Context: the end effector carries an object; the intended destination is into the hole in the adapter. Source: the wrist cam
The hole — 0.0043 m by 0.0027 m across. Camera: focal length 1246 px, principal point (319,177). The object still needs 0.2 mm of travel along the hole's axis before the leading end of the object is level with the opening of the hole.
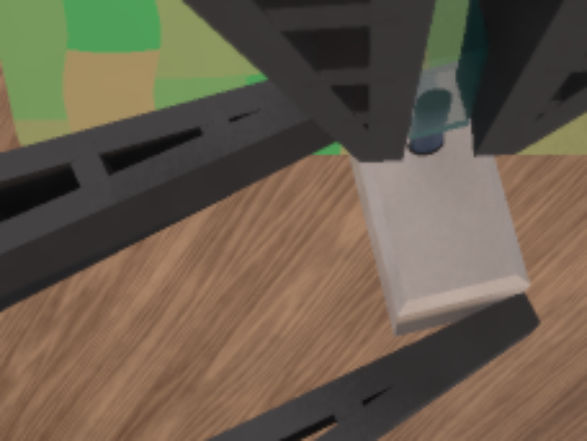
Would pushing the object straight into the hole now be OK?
Yes. It's lined up and straight, so slide it straight in.
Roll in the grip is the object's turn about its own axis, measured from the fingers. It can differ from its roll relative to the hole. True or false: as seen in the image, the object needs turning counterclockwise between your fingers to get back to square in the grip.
False
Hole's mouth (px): (425,143)
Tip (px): (426,142)
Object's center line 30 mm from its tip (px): (441,56)
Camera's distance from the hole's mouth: 14.3 cm
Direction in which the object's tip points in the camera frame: [0.04, 0.23, 0.97]
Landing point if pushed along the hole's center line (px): (426,142)
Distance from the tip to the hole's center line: 0.1 mm
